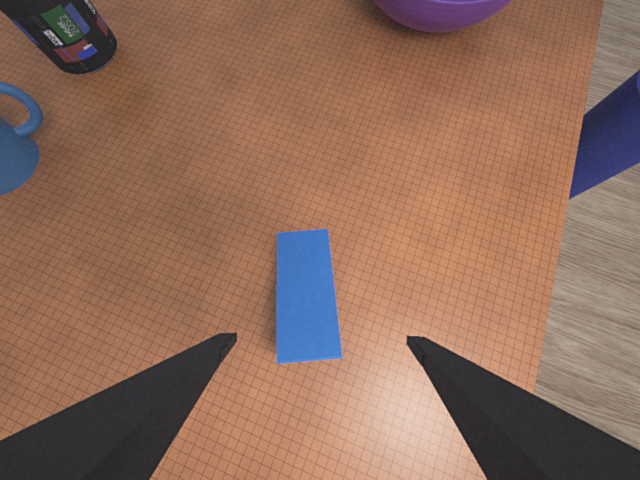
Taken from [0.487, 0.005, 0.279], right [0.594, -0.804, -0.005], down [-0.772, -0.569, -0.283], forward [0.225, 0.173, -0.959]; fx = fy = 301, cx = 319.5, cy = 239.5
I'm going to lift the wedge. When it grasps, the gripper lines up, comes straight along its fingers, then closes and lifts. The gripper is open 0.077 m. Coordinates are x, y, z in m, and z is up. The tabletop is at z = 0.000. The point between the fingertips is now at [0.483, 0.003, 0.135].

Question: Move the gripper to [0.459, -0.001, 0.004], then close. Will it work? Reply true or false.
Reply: false

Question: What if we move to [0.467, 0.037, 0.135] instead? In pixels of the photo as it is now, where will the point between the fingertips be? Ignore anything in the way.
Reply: [240, 322]

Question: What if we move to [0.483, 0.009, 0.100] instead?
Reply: [312, 328]

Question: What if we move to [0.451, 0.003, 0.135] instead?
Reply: [276, 402]
